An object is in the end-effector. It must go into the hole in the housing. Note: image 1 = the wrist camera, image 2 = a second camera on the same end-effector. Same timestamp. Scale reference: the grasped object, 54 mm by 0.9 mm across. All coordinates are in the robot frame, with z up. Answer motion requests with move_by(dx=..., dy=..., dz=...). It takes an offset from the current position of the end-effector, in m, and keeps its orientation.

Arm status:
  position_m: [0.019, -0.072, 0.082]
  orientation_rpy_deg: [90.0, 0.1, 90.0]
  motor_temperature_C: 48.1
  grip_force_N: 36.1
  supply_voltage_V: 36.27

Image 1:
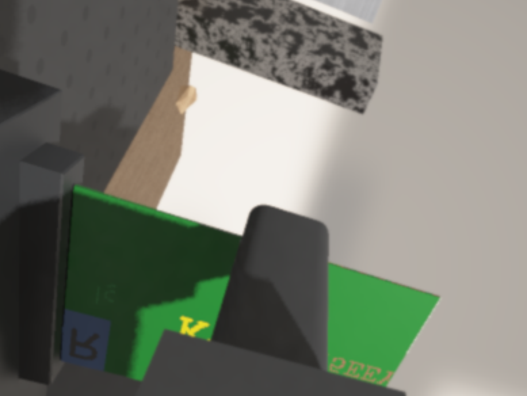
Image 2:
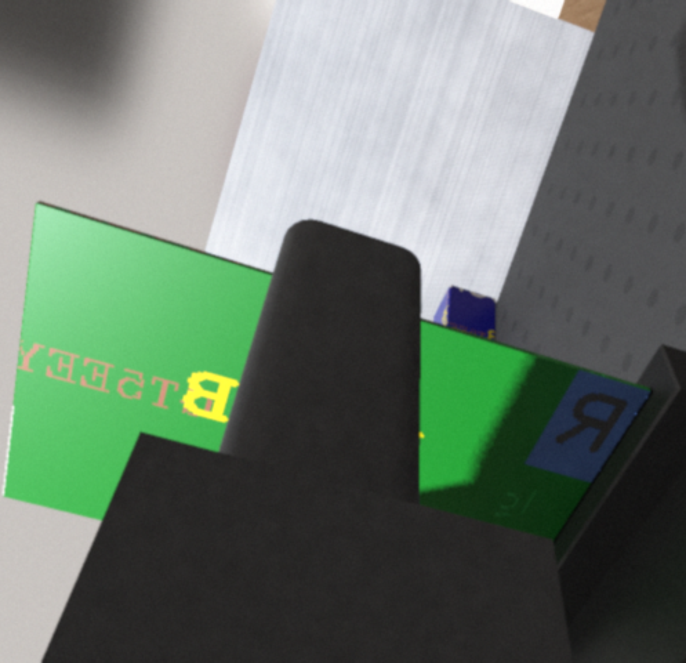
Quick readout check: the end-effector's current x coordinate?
0.019

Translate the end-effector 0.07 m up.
move_by(dx=0.000, dy=0.000, dz=0.070)

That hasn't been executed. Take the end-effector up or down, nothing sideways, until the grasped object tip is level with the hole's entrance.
move_by(dx=0.000, dy=0.000, dz=0.000)
